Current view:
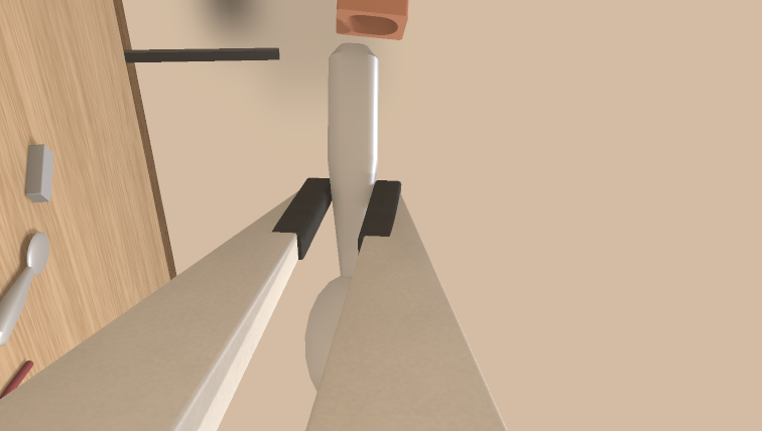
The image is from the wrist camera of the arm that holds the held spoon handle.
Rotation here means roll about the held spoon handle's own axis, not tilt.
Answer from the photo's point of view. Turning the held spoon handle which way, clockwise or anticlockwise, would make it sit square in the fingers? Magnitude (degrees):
9.5° anticlockwise
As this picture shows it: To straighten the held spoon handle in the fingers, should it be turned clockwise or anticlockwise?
anticlockwise
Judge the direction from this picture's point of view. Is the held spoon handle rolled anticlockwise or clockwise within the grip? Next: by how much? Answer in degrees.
9.5° clockwise
